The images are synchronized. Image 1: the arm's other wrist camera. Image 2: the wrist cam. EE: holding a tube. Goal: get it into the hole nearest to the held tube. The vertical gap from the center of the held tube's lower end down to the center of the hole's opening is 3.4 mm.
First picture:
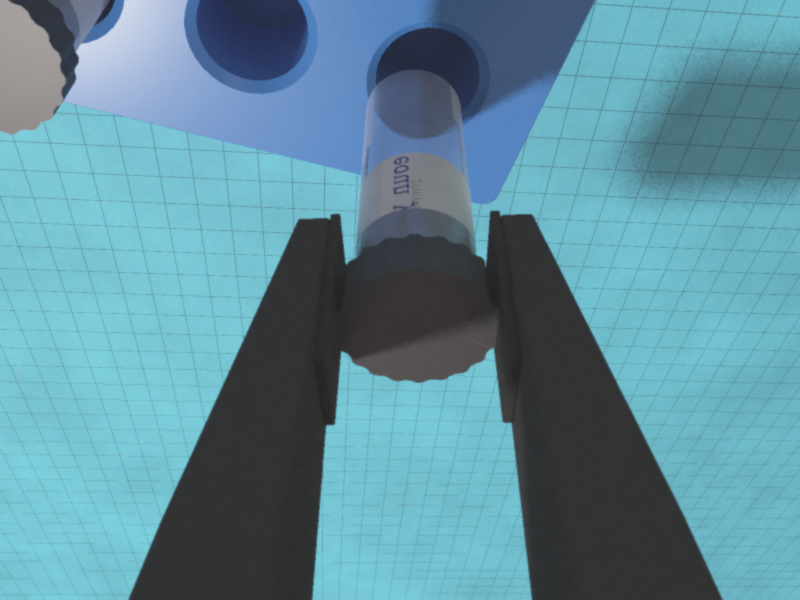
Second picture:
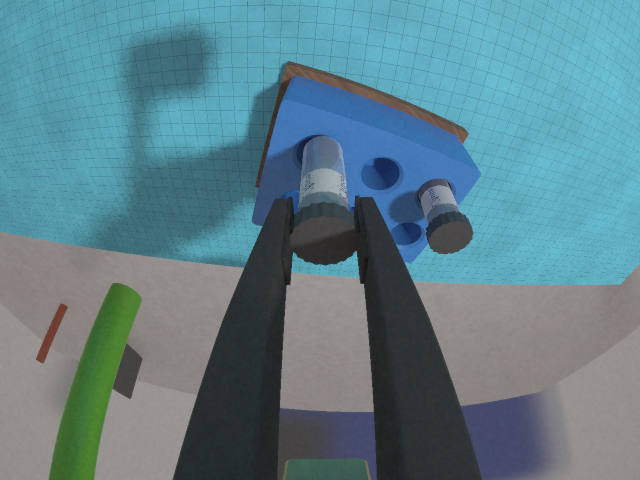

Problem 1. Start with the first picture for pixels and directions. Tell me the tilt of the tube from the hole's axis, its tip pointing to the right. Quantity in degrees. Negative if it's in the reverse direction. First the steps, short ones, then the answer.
Tip at (413, 111)
50 mm back along its center line: (416, 268)
If it were straight, that would be at (428, 264)
The difference has a component of 12.8 px to the left
At about 6.13 px/mm, that's 12.8 / 6.13 = 2.1 mm
Its tail end leans asin(2.1 / 50) = 2° that way, so its tip points to the right
Answer: +2

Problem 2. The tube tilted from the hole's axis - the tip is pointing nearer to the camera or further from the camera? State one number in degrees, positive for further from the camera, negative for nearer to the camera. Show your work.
If it were straight, the tube would be seen about 29° from end-on
It's seen about 30° from end-on
Its tail end leans 30 - 29 = 1° further from the camera, so its tip points nearer to the camera
Answer: -1

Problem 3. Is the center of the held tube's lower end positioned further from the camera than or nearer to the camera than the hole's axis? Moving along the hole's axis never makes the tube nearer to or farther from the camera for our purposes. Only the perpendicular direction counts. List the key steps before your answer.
The first picture: tip at (413, 111), hole at (428, 83)
The second picture: tip at (322, 152), hole at (316, 156)
Let g be the gap along the axis, d the offset away from the first picture's camera, and s the offset to the right in the first picture
s ≈ -3.8 mm
In the first picture it looks 5.2 mm out along the axis: 0.46 g + 0.89 d + 0.02 s = 5.2
In the second picture it looks -2.5 mm out along the axis: 0.52 g - 0.84 d + 0.17 s = -2.5
Solving: g = 3.3 mm, d = 4.2 mm
Answer: Further

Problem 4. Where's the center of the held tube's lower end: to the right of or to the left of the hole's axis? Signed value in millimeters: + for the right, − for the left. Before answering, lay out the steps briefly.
Tip at (413, 111), hole at (428, 83)
Gap along the axis ≈ 3.4 mm
Pushed straight in, it lands at (412, 103)
Its miss has a component of 18.0 px to the left
Scale that way ≈ 4.67 px/mm
Offset = 18.0 / 4.67 = 3.9 mm
Answer: -3.9
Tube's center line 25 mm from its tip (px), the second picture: (323, 179)
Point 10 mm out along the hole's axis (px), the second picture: (315, 166)
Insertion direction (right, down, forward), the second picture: [0.04, -0.71, 0.70]
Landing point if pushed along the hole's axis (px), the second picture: (323, 149)
